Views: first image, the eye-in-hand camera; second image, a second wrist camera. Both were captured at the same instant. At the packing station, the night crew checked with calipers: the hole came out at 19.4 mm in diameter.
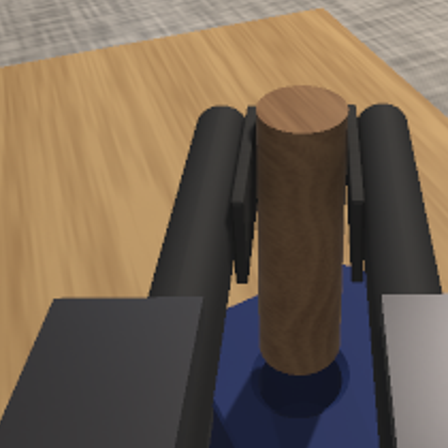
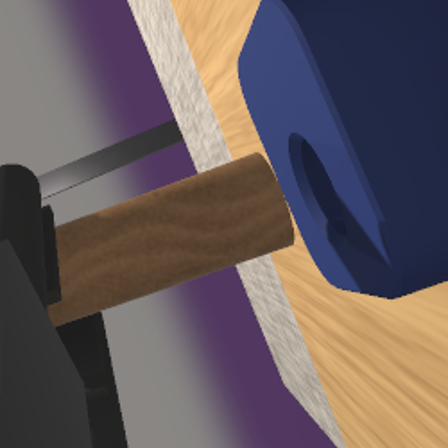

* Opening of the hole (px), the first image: (300, 373)
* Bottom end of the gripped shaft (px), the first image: (299, 340)
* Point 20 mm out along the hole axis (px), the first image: (298, 305)
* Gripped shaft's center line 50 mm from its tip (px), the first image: (301, 156)
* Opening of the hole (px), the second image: (315, 190)
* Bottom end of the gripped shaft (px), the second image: (273, 198)
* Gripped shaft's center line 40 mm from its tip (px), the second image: (73, 270)
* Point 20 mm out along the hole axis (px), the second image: (209, 231)
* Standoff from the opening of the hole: 6.9 mm
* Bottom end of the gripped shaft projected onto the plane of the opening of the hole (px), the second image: (309, 184)
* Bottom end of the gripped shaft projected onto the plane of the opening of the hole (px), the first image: (300, 363)
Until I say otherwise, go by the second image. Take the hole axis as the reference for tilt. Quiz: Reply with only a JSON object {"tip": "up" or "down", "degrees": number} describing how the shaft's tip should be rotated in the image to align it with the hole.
{"tip": "up", "degrees": 2}
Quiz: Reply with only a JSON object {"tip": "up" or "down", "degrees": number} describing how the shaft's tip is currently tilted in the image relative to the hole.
{"tip": "down", "degrees": 2}
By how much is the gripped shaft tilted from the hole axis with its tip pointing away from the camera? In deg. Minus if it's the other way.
+1
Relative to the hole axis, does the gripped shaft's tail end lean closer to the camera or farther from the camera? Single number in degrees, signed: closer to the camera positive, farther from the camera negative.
+1
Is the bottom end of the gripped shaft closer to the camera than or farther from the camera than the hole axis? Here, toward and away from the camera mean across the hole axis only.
Farther
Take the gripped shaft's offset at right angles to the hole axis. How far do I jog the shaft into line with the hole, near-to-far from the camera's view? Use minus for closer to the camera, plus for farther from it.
-2.5 mm
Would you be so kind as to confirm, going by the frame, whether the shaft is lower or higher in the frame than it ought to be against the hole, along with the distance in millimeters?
Higher, 1.4 mm
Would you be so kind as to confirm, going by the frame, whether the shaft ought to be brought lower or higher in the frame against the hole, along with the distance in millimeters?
Lower, 1.4 mm
